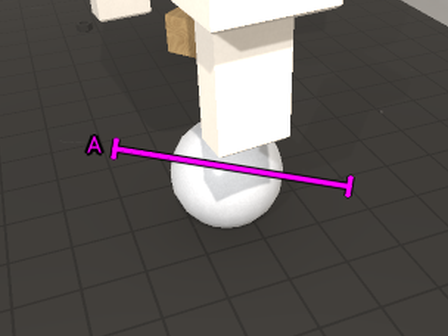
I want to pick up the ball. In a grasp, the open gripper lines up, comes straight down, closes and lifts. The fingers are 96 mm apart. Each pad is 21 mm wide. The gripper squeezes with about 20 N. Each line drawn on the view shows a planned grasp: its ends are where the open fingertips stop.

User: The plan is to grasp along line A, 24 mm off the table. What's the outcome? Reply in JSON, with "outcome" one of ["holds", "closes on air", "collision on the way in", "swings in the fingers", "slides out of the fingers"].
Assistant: {"outcome": "holds"}
